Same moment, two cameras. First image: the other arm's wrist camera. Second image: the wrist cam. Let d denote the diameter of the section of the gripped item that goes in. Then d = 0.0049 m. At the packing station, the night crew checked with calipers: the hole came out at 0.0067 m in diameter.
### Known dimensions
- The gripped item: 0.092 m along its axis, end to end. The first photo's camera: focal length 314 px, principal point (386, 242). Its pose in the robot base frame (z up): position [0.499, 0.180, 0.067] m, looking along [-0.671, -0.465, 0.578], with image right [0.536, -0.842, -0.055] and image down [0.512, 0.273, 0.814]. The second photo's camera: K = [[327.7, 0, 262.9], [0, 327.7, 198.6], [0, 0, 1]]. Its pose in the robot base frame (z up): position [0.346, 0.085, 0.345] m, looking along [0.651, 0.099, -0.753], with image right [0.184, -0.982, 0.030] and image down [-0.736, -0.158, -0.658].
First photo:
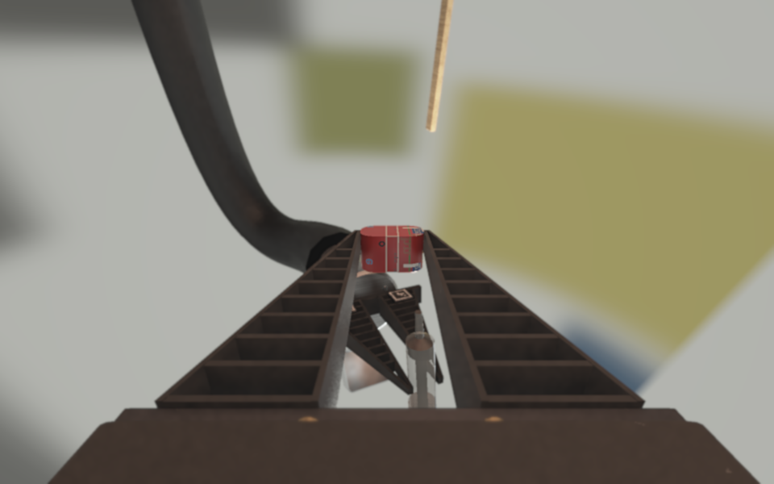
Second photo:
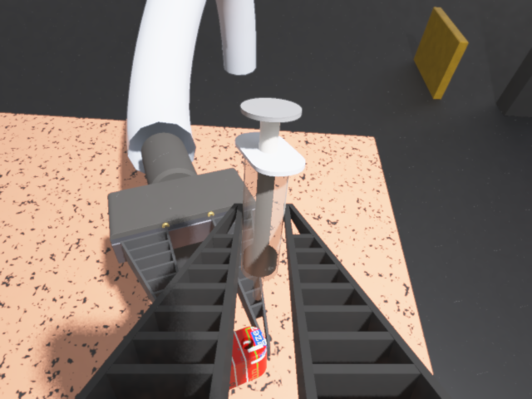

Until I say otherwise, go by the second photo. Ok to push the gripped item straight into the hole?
No. Swing the gripped item's rear end 5° left, pivoting on its tip. Move the gripped item 6.3 mm left and 6.6 mm toward the camera. Then push it straight in.
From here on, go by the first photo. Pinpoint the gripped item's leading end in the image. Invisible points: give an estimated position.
(418, 311)
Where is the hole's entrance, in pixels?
(404, 265)
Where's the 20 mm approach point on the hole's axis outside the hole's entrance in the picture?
(403, 298)
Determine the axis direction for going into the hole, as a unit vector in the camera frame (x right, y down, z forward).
[0.00, -0.94, -0.34]
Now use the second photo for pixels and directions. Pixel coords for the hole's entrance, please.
(247, 343)
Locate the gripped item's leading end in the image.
(257, 297)
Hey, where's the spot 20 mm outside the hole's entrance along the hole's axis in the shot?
(245, 317)
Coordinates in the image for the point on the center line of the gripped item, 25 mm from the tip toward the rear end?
(260, 258)
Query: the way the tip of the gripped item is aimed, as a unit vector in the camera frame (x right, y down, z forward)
[-0.06, 0.84, 0.55]
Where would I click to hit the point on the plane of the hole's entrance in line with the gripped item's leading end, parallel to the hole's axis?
(258, 330)
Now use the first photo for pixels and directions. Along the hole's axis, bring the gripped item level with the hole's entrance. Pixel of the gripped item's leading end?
(420, 268)
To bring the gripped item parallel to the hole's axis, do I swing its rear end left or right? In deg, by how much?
left, 4°
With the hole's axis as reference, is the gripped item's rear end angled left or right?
right
